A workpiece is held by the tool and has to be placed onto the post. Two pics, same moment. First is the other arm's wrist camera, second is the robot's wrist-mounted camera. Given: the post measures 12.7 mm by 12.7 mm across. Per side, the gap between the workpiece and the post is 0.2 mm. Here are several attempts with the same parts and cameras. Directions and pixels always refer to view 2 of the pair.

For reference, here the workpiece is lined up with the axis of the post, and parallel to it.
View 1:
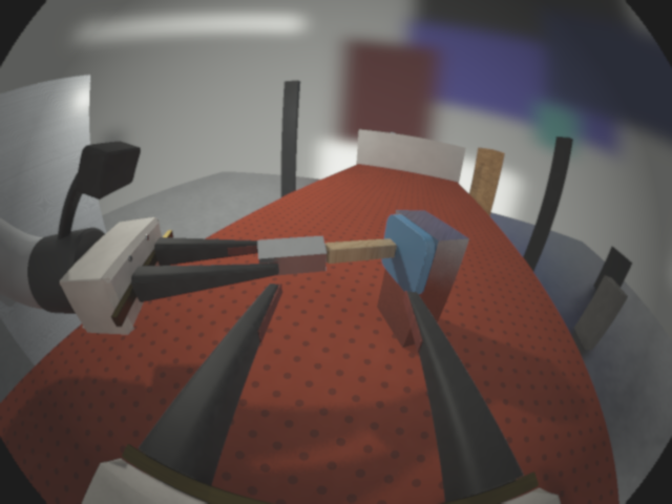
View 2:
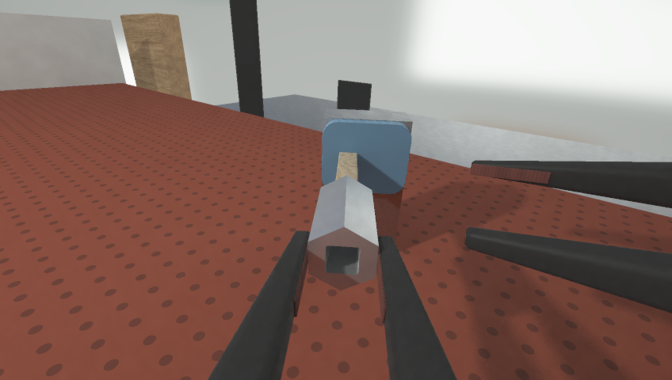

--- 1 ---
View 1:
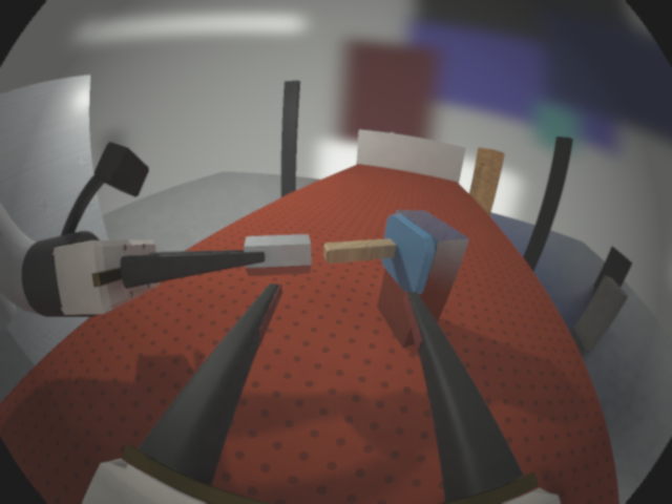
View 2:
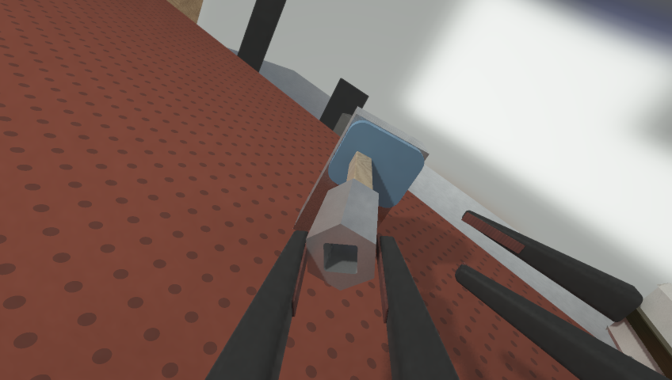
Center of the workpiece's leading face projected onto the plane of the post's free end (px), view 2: (353, 195)

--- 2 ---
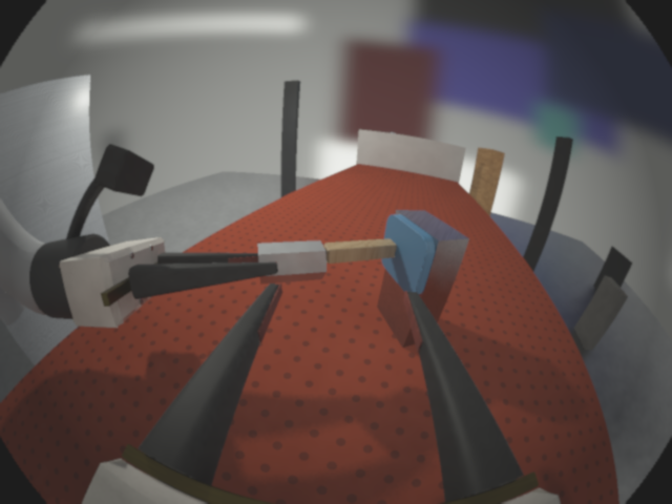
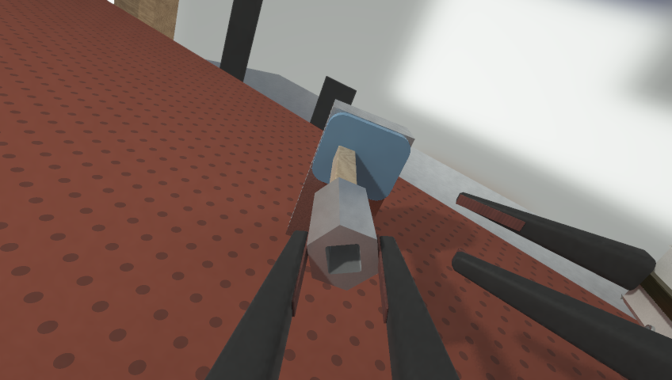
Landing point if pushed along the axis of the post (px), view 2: (341, 200)

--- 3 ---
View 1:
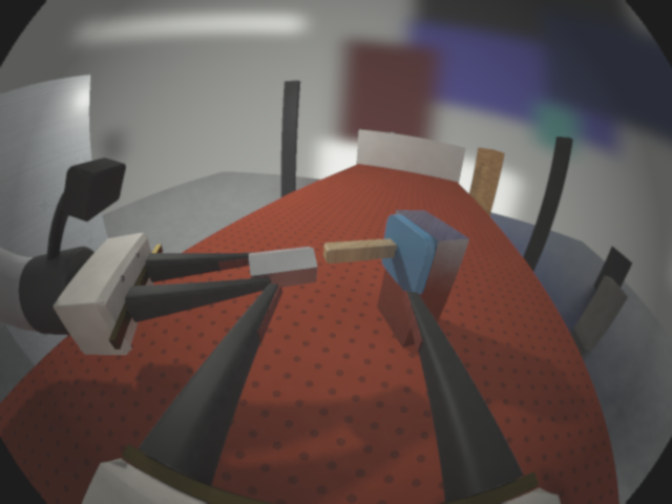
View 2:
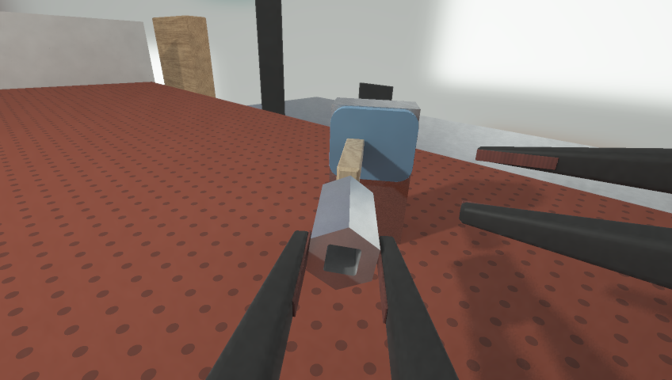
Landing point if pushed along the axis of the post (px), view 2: (347, 193)

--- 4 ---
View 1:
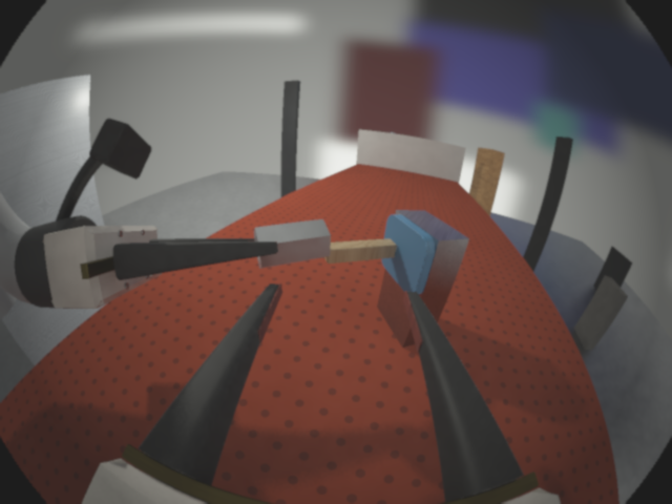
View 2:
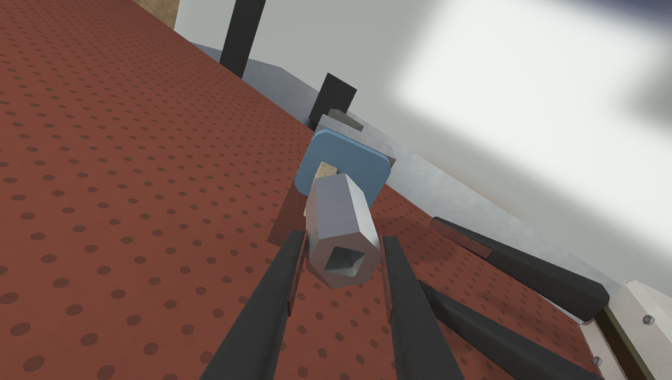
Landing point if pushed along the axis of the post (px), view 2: (334, 194)

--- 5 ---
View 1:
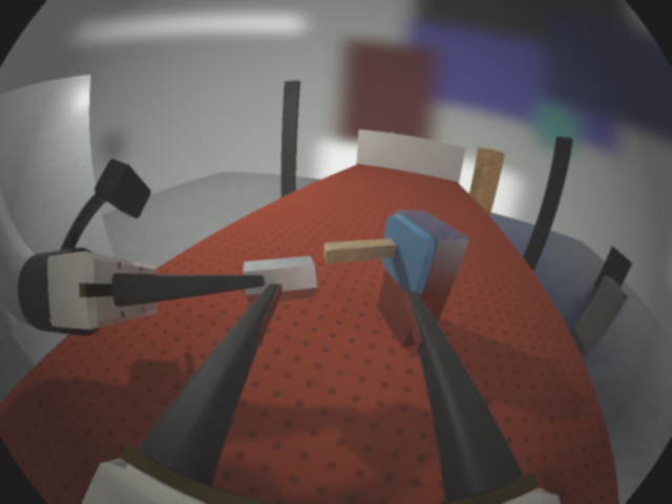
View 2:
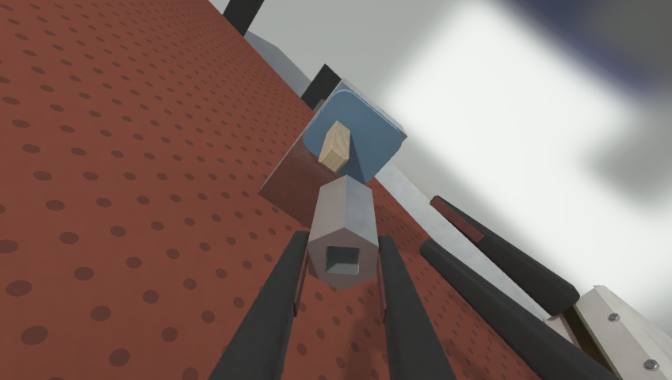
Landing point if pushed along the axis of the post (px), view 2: (345, 190)
